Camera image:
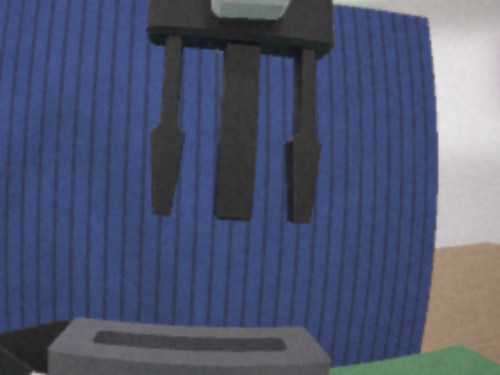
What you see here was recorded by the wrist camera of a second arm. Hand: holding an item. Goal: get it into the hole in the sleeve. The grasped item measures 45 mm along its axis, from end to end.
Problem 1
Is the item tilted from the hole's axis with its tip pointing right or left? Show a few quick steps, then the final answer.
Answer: Tip at (231, 219)
30 mm back along its center line: (241, 33)
If it were straight, that would be at (234, 33)
The difference has a component of 7.0 px right
At about 6.04 px/mm, that's 7.0 / 6.04 = 1.2 mm
Its back end leans asin(1.2 / 30) = 2° that way, so its tip points left
=> left

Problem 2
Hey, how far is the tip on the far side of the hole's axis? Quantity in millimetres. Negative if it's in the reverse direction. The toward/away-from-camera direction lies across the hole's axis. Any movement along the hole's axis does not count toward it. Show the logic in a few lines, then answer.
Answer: Tip at (231, 219), hole at (190, 343)
Gap along the axis ≈ 18.2 mm
Pushed straight in, it lands at (224, 331)
Its miss has a component of 14.0 px farther from the camera
Scale that way ≈ 2.23 px/mm
Offset = 14.0 / 2.23 = 6.3 mm
=> 6.3
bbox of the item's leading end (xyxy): [151, 212, 311, 224]
